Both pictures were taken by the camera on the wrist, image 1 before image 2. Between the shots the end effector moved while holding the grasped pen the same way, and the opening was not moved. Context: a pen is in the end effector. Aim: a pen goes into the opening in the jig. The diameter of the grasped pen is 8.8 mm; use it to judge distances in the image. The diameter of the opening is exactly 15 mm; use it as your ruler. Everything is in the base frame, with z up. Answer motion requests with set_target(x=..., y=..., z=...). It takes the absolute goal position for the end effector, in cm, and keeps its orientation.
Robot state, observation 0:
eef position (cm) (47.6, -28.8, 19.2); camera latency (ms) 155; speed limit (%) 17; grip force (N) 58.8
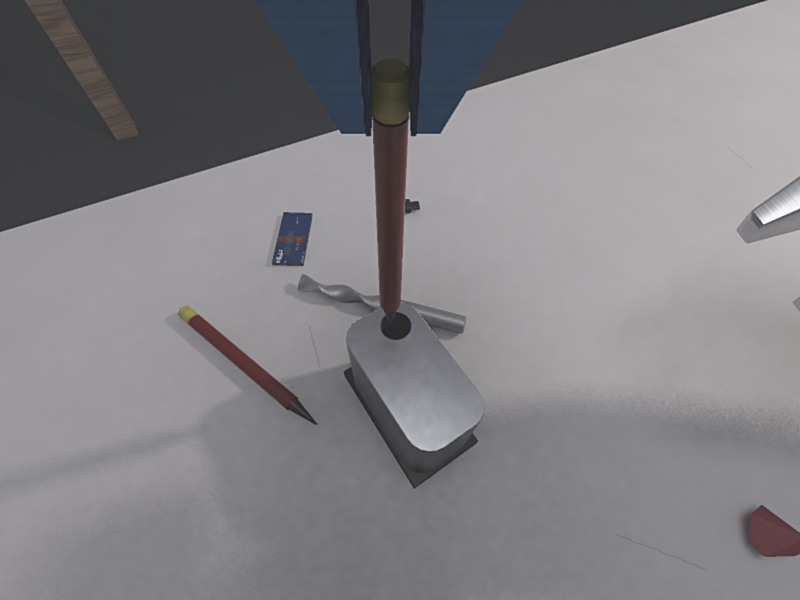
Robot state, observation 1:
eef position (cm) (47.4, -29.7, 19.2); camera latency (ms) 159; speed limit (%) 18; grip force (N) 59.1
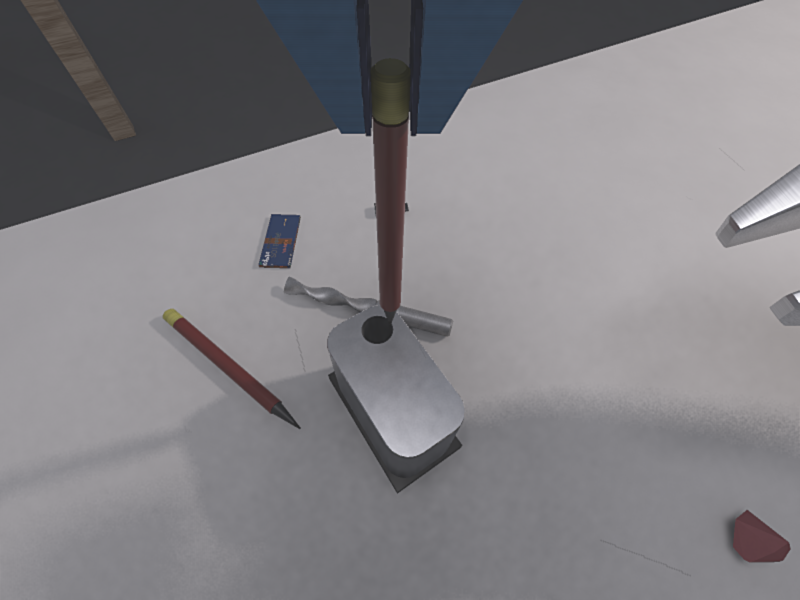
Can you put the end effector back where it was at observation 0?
set_target(x=47.6, y=-28.8, z=19.2)
